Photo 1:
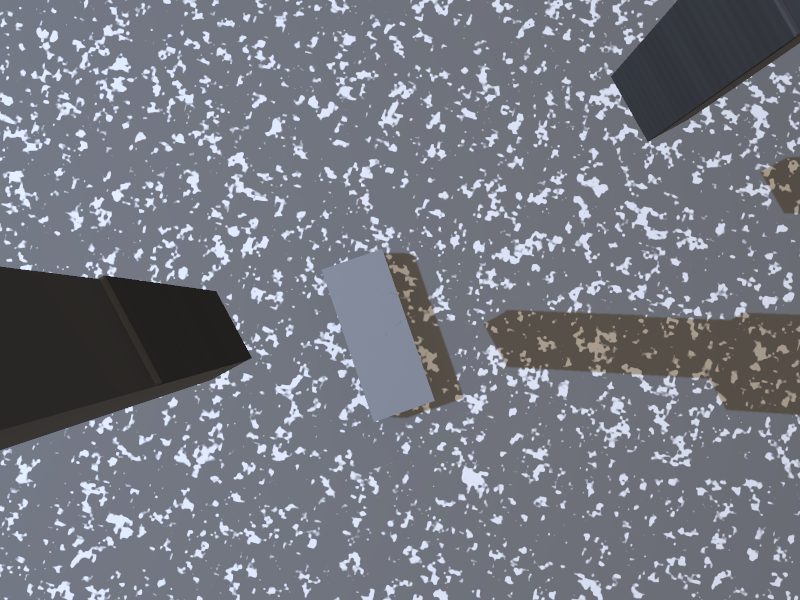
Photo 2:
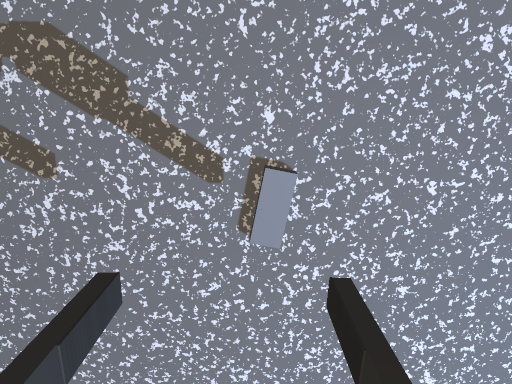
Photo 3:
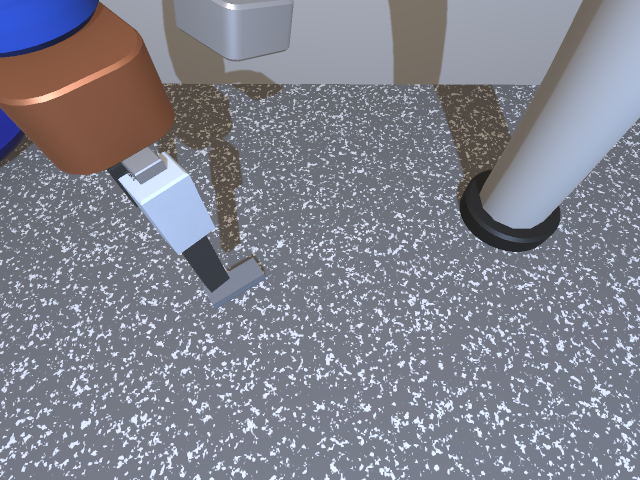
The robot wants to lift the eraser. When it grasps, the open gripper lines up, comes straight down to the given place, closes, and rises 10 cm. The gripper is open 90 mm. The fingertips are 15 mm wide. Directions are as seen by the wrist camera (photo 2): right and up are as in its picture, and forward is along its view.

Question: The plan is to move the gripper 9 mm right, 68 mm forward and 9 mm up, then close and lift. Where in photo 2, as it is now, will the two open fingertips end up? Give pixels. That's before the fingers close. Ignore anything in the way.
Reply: [181, 240] and [316, 244]

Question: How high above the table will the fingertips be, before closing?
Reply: 7 mm

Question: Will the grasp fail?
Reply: No.

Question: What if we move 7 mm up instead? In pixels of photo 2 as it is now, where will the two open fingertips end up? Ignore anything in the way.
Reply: [121, 271] and [327, 276]

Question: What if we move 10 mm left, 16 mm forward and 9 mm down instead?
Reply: [115, 295] and [299, 299]

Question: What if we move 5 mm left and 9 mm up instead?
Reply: [110, 266] and [316, 271]

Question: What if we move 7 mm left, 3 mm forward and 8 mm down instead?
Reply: [109, 304] and [311, 308]

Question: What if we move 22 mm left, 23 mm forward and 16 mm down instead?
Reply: [97, 305] and [274, 309]

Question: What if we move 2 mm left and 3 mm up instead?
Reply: [116, 281] and [322, 286]

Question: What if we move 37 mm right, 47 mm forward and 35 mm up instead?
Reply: [219, 202] and [371, 206]
